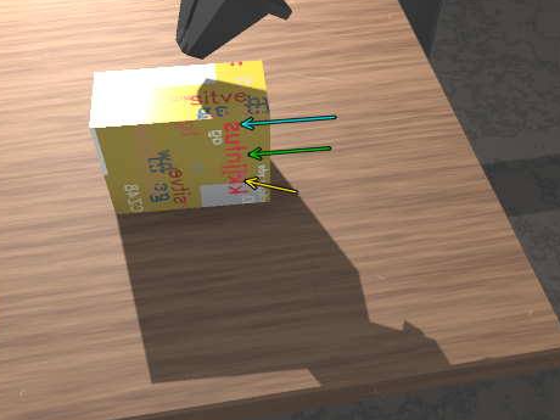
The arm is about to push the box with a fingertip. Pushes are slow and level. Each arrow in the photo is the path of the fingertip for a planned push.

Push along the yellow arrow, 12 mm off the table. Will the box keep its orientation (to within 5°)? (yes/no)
yes
